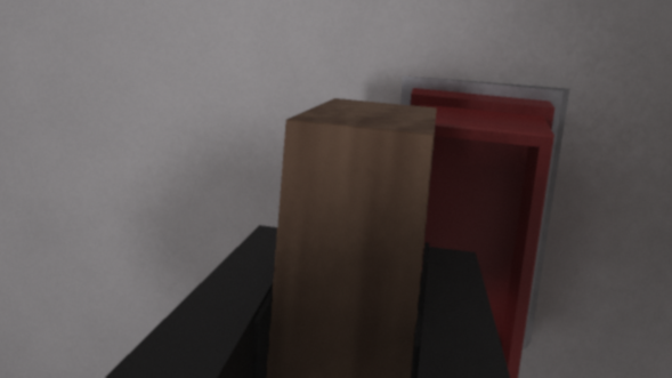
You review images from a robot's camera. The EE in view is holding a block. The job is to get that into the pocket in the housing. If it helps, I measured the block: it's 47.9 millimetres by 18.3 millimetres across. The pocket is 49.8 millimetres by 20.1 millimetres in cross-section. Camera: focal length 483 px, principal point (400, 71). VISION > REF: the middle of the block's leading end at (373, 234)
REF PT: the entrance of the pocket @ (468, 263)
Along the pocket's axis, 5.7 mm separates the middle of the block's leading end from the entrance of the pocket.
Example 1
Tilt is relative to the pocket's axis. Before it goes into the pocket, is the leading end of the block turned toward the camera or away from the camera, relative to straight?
away
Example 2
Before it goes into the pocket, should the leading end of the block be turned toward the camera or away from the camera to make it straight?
toward
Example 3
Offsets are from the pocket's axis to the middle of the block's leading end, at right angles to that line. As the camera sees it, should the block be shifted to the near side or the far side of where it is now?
the far side
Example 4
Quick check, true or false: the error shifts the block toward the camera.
True
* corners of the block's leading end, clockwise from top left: (335, 97), (436, 107), (412, 370), (313, 355)
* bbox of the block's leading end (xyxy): [313, 97, 436, 370]
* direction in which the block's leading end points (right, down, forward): [0.09, -0.04, 1.00]
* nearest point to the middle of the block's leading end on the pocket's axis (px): (469, 282)
